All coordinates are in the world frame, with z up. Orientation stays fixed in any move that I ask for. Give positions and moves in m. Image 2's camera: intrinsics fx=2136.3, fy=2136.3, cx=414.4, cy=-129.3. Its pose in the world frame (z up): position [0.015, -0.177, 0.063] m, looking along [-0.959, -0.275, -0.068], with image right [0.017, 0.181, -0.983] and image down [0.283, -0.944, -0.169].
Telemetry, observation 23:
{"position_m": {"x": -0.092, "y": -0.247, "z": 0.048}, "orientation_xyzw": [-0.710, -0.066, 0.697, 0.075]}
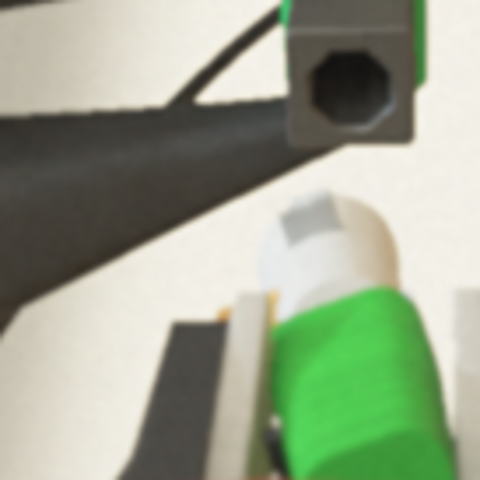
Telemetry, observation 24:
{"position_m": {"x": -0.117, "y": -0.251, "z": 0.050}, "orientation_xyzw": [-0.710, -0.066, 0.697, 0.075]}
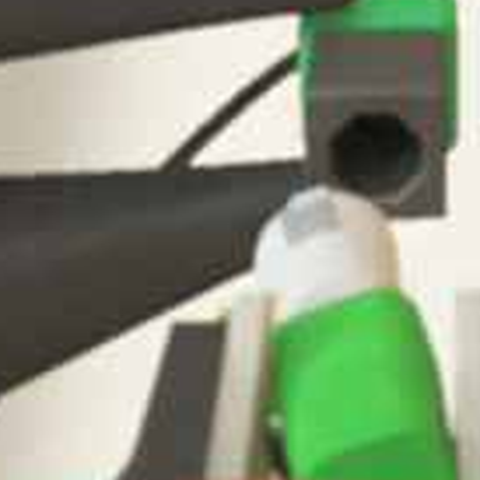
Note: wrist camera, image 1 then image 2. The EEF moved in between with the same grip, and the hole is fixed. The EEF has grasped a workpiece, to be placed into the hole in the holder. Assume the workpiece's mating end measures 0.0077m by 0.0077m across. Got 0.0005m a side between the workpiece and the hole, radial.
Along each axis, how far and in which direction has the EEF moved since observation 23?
{"x": -0.025, "y": -0.004, "z": 0.002}
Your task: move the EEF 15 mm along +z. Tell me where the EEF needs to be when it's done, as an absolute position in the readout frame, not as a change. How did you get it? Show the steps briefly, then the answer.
Now at {"x": -0.117, "y": -0.251, "z": 0.050}
Move by {"x": 0.000, "y": 0.000, "z": 0.015}
x: -0.117 + 0.000 = -0.117
y: -0.251 + 0.000 = -0.251
z: 0.050 + 0.015 = 0.065
Final answer: {"x": -0.117, "y": -0.251, "z": 0.065}
